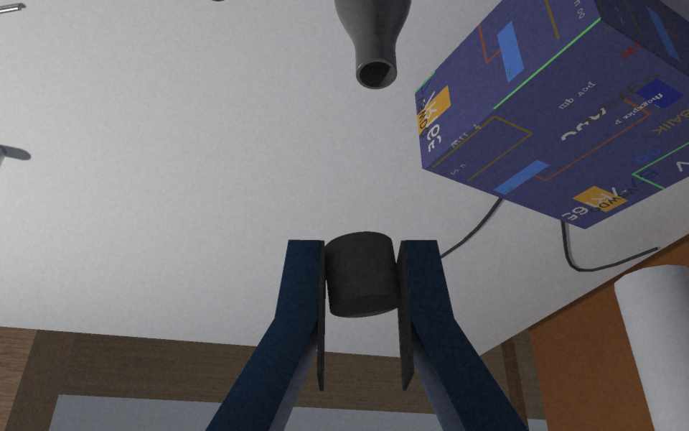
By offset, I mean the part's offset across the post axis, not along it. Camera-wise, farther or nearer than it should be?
Nearer
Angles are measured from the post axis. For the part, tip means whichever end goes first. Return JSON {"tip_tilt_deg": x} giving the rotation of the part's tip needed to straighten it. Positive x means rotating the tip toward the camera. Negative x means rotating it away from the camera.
{"tip_tilt_deg": -4.7}
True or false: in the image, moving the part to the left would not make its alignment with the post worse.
False
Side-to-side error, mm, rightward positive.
-6.9 mm
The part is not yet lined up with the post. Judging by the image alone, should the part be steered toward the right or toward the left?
Toward the right
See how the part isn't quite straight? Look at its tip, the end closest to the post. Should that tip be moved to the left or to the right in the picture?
Right
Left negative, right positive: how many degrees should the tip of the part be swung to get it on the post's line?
6.6°
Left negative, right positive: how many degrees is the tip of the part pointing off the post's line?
-6.6°
